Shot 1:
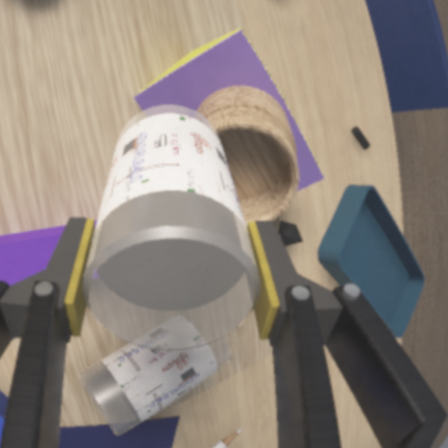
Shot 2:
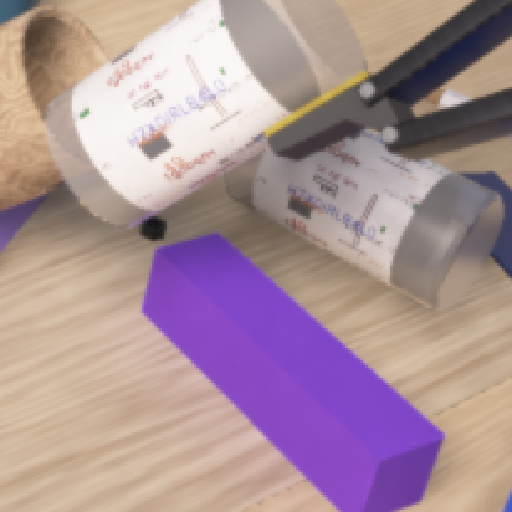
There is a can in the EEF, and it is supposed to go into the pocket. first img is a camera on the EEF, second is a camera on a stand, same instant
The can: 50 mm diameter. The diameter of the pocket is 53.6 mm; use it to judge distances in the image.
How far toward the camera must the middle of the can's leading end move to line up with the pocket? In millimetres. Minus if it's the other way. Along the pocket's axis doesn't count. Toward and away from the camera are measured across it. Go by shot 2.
-28.1
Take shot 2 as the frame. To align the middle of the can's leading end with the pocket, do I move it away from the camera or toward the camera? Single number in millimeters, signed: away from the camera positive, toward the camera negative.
28.1
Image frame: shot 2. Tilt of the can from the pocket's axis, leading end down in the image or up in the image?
Down
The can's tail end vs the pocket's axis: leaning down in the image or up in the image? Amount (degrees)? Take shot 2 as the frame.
9° up
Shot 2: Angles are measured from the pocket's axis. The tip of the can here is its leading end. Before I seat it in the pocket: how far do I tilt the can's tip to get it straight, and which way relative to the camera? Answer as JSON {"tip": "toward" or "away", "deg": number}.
{"tip": "away", "deg": 4}
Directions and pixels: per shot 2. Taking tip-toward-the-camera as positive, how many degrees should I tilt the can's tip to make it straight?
-4 degrees
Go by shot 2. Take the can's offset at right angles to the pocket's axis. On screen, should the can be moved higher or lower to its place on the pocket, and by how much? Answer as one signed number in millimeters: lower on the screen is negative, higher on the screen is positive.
+27.6 mm
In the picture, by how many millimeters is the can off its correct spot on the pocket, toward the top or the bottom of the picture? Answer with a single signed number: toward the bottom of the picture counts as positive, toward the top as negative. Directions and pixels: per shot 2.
+27.6 mm
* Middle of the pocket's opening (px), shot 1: (240, 179)
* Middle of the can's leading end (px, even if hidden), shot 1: (168, 153)
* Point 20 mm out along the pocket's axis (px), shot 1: (240, 200)
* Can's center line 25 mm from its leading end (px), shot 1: (169, 179)
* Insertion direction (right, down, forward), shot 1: [0.23, -0.52, 0.82]
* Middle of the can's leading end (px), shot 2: (91, 163)
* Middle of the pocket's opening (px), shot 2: (74, 84)
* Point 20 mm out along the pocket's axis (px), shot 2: (119, 64)
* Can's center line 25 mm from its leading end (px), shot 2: (148, 127)
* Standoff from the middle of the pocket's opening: 10.5 mm
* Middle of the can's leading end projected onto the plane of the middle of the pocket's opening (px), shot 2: (67, 173)
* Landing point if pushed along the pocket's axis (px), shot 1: (172, 144)
